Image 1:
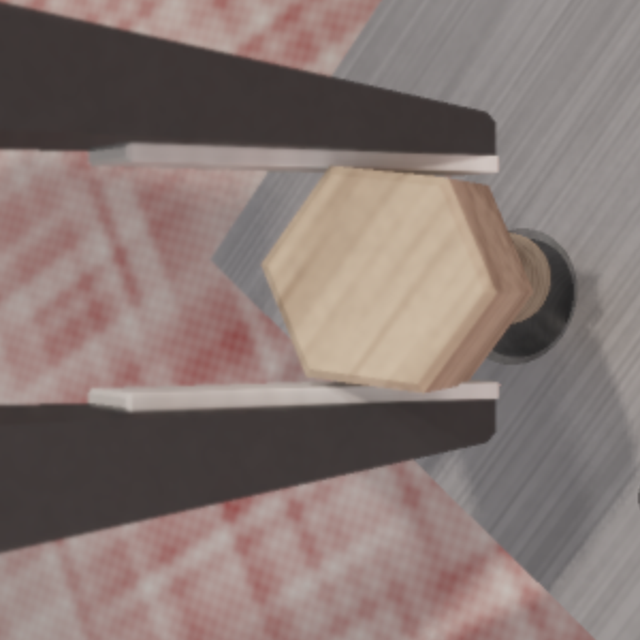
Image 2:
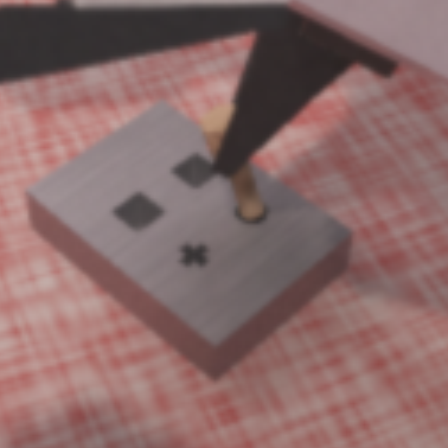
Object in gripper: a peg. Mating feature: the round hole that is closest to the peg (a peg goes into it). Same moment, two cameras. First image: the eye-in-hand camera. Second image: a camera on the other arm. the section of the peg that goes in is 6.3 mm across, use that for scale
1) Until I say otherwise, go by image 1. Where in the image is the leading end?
(505, 278)
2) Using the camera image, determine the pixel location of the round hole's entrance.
(516, 296)
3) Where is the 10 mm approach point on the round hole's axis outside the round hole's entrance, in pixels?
(438, 271)
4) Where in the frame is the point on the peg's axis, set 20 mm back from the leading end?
(427, 278)
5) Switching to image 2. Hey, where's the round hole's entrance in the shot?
(251, 211)
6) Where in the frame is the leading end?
(252, 211)
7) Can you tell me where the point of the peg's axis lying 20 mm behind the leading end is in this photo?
(233, 150)
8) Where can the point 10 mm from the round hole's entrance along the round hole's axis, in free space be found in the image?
(253, 185)
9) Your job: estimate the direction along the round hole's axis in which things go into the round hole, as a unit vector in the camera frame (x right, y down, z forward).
[-0.01, 0.81, 0.59]
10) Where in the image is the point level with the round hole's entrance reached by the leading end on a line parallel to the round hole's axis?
(252, 214)
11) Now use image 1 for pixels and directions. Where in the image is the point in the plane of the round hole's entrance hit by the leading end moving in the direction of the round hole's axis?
(514, 281)
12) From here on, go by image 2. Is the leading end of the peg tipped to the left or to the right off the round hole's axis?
right
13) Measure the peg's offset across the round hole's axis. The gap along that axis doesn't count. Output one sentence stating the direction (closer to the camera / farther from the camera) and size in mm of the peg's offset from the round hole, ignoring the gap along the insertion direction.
The peg is 1.1 mm closer to the camera.
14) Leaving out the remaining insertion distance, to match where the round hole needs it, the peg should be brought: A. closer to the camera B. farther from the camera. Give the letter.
B
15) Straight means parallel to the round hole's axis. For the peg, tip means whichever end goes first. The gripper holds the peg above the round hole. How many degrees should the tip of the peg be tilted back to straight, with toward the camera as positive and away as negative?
-11.4°
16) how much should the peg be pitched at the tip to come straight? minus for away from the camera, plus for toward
-11.4°
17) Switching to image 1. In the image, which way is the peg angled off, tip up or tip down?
Tip up
